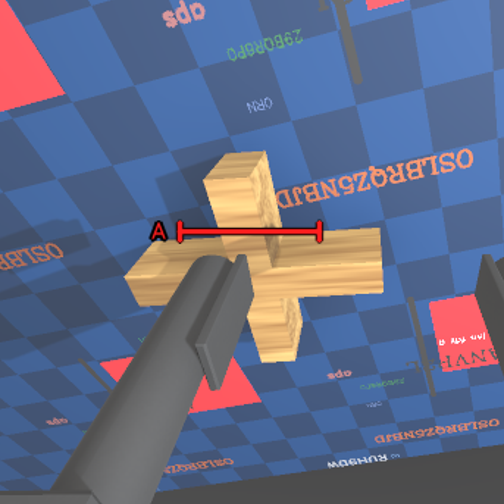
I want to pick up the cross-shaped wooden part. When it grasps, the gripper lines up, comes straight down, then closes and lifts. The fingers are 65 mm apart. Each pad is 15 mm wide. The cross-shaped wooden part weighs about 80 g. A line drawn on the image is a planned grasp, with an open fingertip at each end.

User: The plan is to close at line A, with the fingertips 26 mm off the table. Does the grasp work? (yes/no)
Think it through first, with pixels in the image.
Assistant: Open fingertips: (179, 231) and (319, 231)
Way in: clear.
The fingers overlap it by 6 mm from their tips.
Width at the pads: 19 mm
Once gripped, the pads press on it head-on.
Weight: about 80 g
Center of mass: (263, 265), 28 mm horizontally from the middle of where it's gripped
The pads can hold that.
Answer: yes
